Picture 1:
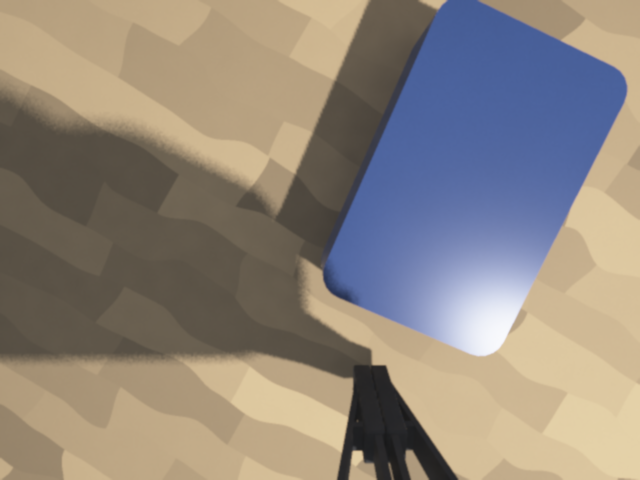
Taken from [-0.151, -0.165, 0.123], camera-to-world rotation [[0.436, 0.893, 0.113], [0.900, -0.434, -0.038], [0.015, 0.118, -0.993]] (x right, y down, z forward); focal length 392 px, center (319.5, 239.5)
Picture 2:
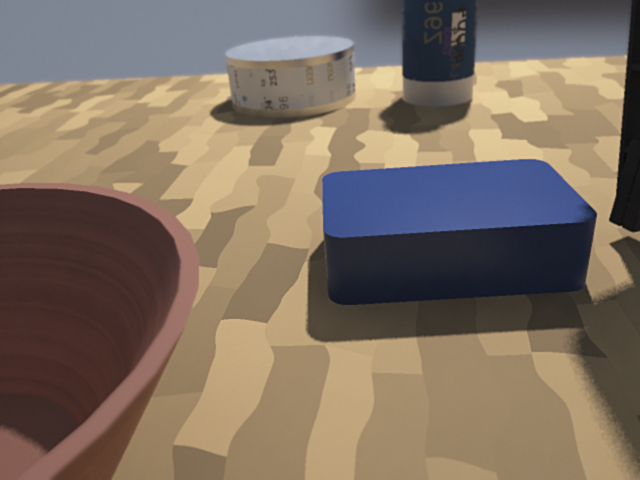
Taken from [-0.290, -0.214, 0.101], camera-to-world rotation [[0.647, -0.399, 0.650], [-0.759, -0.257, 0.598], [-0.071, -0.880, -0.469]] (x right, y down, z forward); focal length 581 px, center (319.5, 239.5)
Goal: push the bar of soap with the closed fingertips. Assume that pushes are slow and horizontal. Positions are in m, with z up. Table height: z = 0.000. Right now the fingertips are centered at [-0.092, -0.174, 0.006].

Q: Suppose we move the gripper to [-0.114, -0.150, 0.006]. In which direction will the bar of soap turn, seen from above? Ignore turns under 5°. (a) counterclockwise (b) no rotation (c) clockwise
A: b

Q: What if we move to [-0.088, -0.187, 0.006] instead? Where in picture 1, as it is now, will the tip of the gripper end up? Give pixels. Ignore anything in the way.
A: [336, 404]

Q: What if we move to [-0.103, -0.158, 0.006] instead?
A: [399, 324]

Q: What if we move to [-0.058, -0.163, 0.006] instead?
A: [444, 452]
